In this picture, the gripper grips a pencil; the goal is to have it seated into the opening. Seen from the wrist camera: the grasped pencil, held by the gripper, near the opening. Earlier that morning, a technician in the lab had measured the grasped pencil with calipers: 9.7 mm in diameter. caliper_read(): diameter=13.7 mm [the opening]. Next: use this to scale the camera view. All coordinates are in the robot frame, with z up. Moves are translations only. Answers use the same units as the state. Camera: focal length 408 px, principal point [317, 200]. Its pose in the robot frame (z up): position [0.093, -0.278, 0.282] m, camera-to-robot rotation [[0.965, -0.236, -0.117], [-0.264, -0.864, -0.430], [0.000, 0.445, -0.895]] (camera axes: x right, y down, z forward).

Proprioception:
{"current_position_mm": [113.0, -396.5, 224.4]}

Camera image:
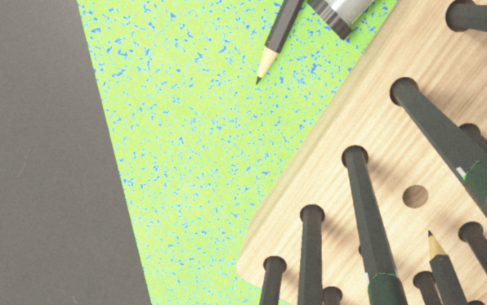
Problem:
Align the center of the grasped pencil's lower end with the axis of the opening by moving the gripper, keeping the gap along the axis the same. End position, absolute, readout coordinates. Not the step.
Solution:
[113.5, -393.0, 224.4]
